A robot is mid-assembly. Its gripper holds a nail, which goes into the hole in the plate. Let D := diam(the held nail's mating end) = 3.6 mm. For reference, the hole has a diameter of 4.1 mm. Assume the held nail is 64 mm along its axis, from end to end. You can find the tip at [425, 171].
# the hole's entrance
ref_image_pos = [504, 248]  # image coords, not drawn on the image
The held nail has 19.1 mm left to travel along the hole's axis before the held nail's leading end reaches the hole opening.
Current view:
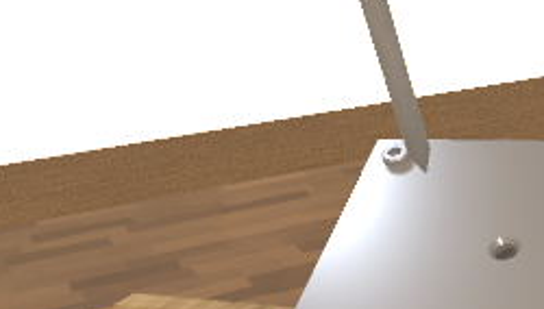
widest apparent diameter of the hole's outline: 24 px
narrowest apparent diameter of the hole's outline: 16 px
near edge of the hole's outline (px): [507, 256]
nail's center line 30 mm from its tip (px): [384, 36]
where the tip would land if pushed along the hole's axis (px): [453, 256]
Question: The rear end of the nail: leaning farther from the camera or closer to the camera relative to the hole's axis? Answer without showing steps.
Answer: closer
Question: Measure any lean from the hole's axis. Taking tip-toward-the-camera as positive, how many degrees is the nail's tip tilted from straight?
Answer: -12 degrees
